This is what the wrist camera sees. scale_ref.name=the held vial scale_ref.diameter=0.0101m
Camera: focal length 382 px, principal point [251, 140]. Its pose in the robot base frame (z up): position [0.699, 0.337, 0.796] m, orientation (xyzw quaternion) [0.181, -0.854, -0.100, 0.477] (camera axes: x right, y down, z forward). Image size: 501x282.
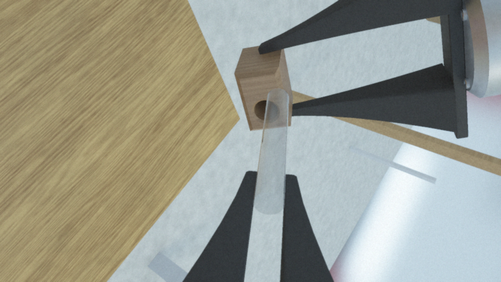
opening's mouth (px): [265, 111]
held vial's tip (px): [278, 97]
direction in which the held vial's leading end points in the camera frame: [0.10, -0.59, 0.80]
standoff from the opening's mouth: 13.5 mm
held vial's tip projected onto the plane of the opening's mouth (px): [279, 83]
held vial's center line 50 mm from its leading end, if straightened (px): [268, 167]
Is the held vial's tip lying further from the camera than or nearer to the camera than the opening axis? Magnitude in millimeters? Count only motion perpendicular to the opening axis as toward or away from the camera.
nearer, 18.0 mm
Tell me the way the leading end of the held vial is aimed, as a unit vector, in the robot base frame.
[-0.61, -0.58, -0.55]
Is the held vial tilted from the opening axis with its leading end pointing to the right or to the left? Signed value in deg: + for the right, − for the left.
-1
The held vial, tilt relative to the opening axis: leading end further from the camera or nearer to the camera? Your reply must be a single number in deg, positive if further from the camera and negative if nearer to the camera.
1
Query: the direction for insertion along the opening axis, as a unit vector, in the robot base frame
[-0.60, -0.60, -0.52]
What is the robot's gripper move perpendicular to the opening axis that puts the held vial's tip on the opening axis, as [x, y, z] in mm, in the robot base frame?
[-9.2, 14.9, -6.5]
